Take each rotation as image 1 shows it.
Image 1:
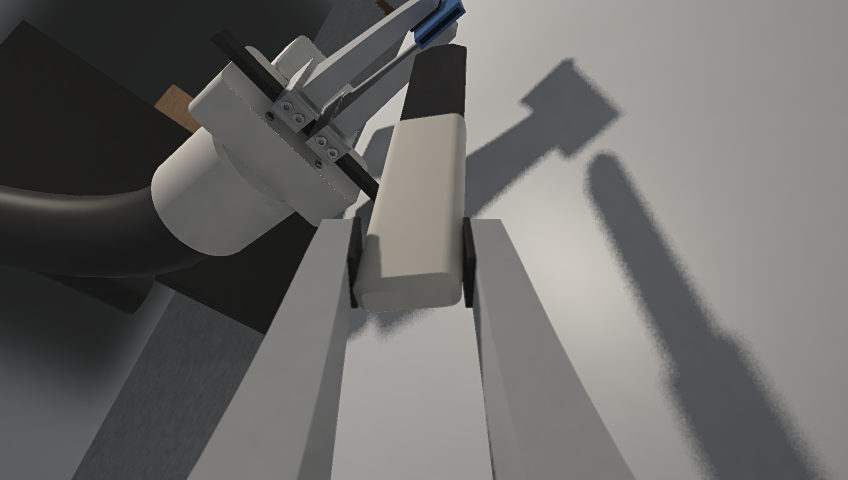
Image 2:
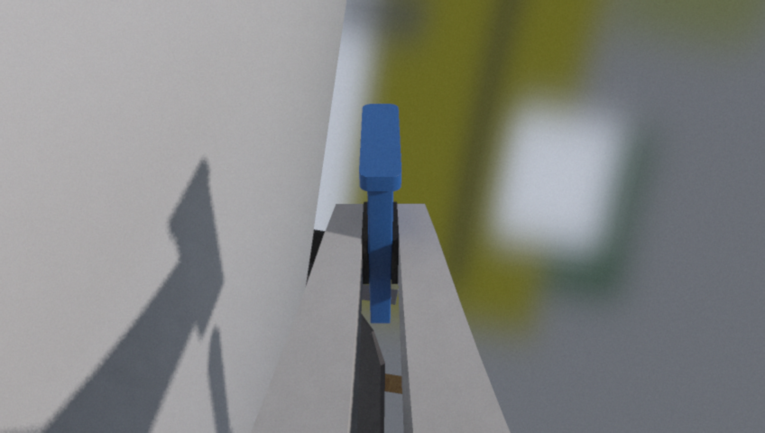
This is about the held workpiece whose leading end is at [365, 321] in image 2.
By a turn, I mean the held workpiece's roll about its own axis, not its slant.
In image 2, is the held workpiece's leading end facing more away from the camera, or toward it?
Toward
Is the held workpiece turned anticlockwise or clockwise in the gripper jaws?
Anticlockwise
